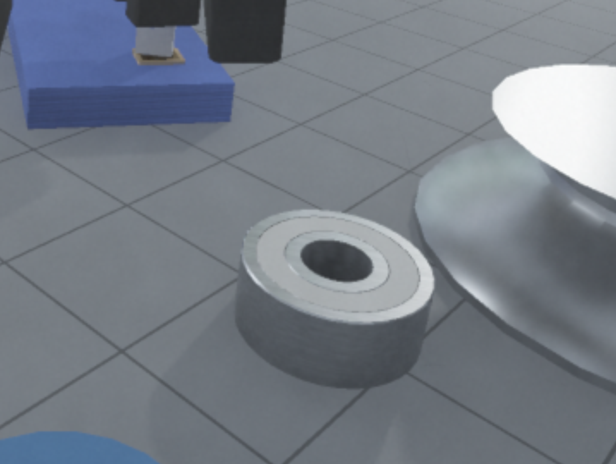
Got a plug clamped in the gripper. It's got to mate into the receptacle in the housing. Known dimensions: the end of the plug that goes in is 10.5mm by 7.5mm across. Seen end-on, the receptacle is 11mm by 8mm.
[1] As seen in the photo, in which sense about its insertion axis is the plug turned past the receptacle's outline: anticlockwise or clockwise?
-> clockwise

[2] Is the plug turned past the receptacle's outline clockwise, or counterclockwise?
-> clockwise

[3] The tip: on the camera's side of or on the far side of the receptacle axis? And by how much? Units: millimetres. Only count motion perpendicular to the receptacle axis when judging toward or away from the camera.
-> 2 mm to the far side

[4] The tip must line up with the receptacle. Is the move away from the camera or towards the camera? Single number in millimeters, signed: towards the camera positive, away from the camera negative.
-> 2

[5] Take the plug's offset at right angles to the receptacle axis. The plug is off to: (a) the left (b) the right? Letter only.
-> a

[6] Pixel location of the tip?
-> [154, 51]

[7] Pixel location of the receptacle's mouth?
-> [158, 54]

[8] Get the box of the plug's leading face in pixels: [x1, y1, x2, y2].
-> [134, 44, 173, 57]

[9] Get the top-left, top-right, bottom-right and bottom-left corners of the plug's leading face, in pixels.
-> [138, 44], [173, 48], [171, 57], [134, 53]

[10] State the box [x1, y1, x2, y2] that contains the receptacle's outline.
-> [136, 49, 180, 60]

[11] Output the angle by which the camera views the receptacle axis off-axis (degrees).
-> 69

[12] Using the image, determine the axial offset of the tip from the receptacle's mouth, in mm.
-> 0

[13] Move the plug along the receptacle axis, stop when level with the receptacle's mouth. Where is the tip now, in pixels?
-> [154, 51]

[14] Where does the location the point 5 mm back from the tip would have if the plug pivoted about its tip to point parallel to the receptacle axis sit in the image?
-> [155, 34]

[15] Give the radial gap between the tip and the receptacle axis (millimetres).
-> 2
